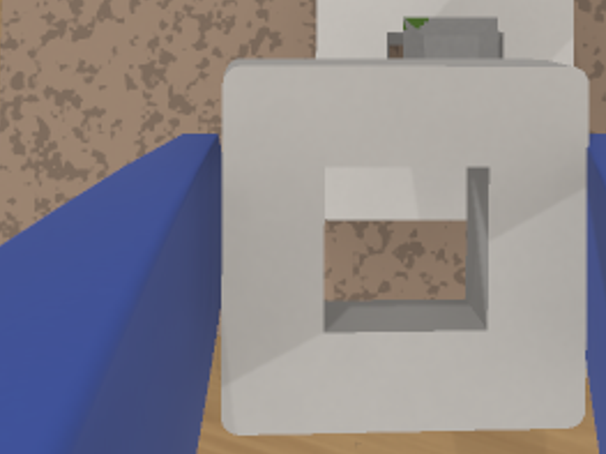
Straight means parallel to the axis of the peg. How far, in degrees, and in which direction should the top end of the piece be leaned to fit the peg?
6° to the left

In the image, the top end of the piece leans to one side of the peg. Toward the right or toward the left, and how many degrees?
Toward the right, 6°

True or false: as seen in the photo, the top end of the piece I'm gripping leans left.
False

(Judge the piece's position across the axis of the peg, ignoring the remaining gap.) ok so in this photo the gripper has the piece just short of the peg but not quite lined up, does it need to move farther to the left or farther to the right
farther to the right

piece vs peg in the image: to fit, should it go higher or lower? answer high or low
high

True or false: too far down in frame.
True

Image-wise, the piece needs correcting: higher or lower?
Higher

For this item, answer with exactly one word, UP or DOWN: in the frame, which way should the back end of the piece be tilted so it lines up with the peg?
UP
